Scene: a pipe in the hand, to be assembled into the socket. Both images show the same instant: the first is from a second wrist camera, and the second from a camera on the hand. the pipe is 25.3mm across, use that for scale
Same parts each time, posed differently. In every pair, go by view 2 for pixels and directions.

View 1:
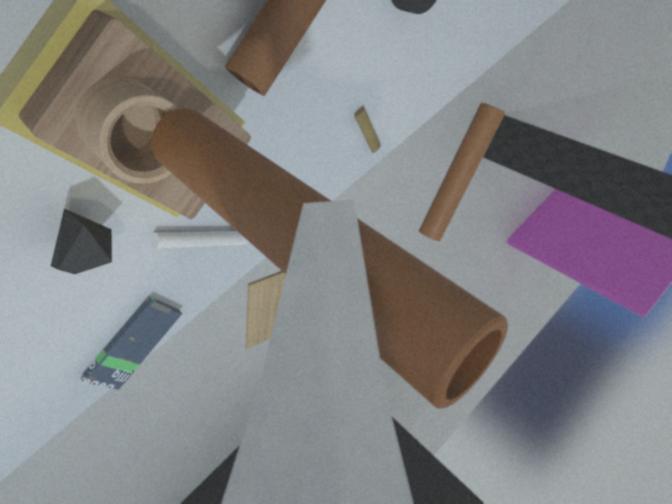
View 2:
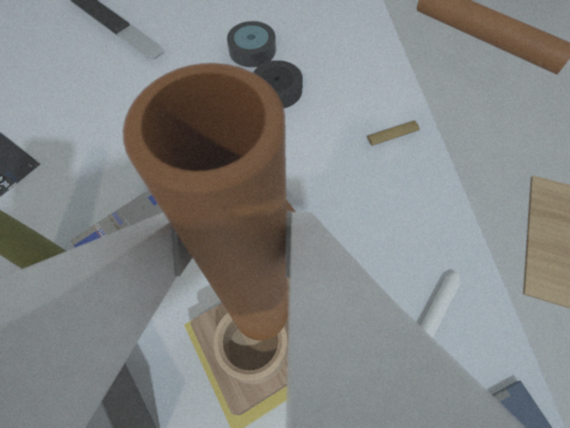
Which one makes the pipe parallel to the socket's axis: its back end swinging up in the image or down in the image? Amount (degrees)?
Up, 1 degree

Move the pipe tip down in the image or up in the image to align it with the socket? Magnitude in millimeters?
Down, 12.1 mm

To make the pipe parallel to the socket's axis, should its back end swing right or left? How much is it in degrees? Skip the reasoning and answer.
0 degrees

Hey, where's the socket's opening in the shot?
[250, 340]

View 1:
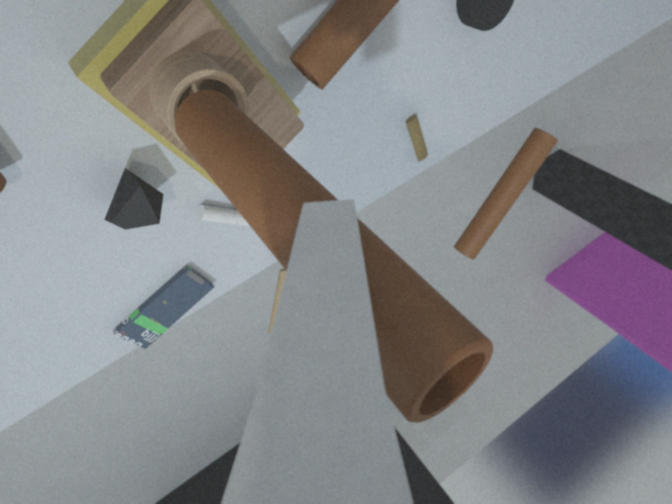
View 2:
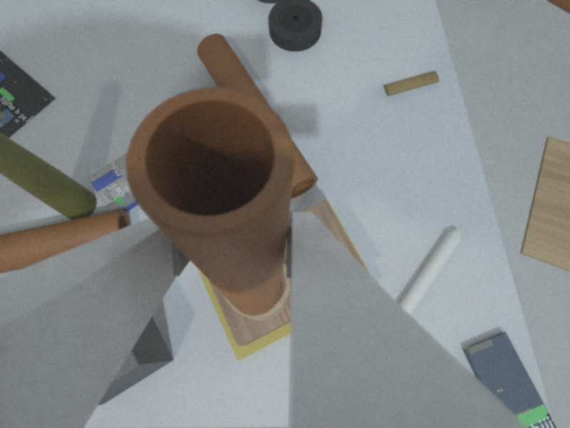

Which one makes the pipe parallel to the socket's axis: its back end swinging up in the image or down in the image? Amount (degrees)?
Down, 1 degree

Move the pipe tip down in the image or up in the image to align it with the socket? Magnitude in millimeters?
Up, 4.0 mm

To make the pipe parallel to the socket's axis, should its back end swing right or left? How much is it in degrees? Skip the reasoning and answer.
Left, 2 degrees

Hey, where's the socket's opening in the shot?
[256, 282]

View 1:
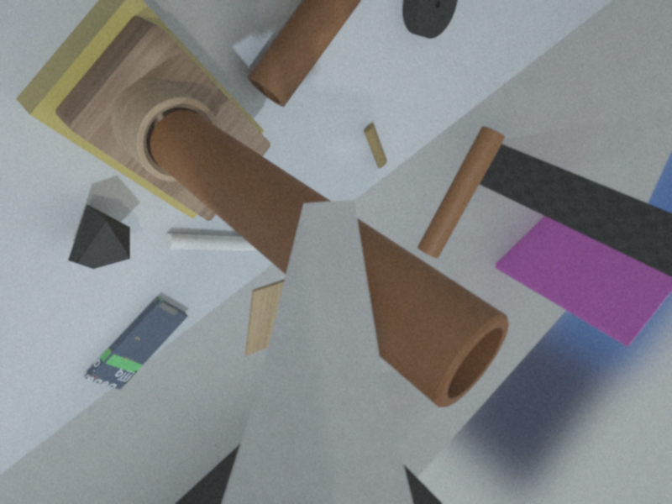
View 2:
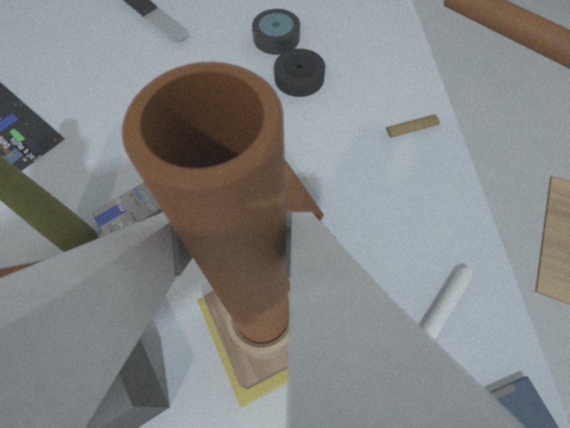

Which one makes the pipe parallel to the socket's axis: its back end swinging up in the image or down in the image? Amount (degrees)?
0 degrees

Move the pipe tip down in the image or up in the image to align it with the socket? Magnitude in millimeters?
0.0 mm

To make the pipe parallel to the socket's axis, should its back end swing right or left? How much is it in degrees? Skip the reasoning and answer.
0 degrees

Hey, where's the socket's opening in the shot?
[262, 314]
